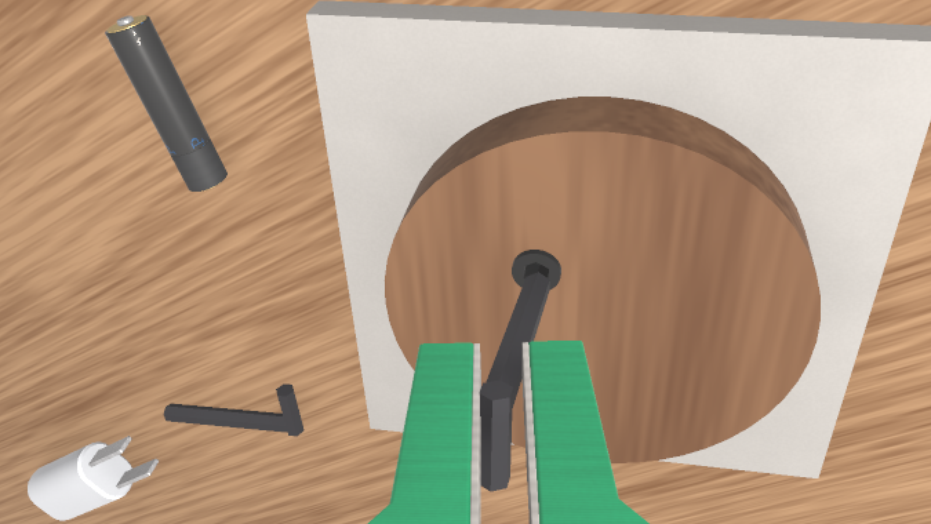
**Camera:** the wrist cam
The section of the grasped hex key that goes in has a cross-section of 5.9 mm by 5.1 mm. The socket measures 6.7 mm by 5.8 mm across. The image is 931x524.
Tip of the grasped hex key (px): [538, 283]
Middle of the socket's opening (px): [536, 273]
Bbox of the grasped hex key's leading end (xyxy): [526, 271, 550, 295]
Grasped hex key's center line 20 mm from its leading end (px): [521, 330]
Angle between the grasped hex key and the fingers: 17 deg
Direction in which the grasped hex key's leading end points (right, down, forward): [0.19, -0.37, 0.91]
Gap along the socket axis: 0.0090 m
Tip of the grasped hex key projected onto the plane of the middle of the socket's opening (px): [542, 258]
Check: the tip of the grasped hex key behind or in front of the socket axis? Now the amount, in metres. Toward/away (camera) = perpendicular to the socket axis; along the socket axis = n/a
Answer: In front, 0.0047 m
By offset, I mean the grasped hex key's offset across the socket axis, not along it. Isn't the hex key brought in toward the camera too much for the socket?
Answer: Yes
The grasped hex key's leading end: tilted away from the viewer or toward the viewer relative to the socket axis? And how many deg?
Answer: Away, 11 deg
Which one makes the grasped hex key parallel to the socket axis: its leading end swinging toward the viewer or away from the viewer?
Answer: Toward
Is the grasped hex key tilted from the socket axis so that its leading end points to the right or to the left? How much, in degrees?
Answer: Right, 4 deg
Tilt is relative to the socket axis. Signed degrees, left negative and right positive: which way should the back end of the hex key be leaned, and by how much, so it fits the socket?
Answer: +4°
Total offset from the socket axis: 0.0047 m
